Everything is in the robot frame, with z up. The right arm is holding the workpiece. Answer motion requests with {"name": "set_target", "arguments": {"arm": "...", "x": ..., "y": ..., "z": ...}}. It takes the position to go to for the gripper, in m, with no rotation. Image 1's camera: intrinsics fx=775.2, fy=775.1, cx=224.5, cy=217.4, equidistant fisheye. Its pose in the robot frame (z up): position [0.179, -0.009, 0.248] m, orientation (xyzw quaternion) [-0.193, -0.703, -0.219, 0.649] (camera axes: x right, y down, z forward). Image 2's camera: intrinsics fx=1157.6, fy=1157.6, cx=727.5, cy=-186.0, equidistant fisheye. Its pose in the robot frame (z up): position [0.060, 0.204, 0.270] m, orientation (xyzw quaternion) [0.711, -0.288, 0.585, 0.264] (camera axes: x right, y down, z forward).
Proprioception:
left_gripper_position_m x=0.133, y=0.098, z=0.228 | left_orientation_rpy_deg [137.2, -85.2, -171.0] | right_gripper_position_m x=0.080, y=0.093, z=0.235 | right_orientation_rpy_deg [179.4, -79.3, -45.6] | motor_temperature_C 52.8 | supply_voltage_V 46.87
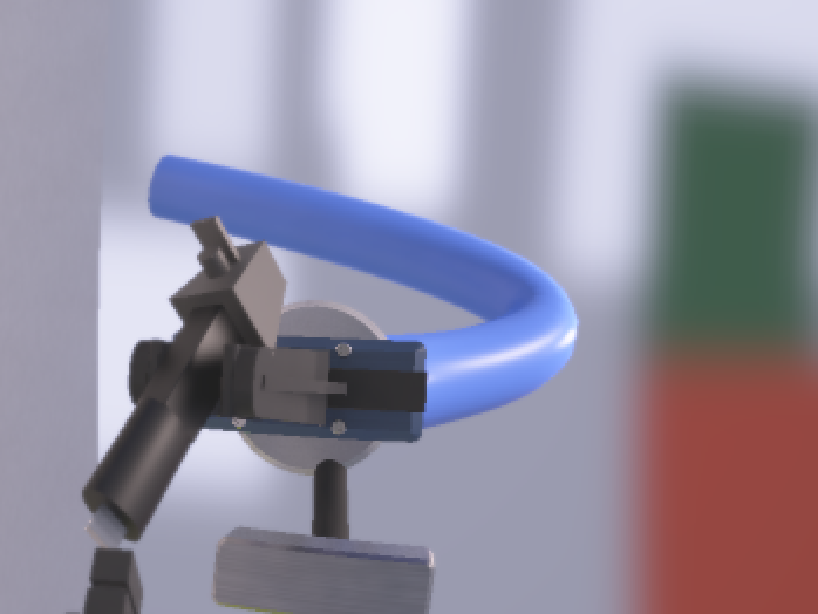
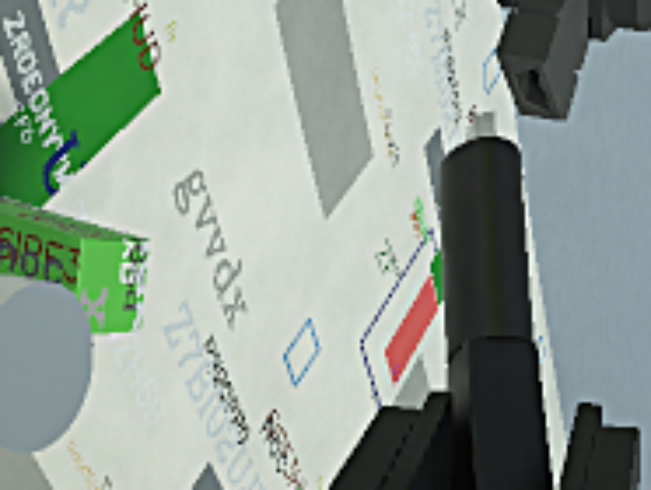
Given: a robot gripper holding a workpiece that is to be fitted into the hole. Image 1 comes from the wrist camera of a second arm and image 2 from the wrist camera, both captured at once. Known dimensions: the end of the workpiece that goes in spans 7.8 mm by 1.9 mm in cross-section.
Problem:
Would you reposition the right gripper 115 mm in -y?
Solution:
{"name": "set_target", "arguments": {"arm": "right", "x": 0.080, "y": -0.022, "z": 0.235}}

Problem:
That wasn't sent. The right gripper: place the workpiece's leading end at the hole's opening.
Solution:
{"name": "set_target", "arguments": {"arm": "right", "x": 0.085, "y": 0.093, "z": 0.240}}

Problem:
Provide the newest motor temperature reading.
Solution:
52.8 C
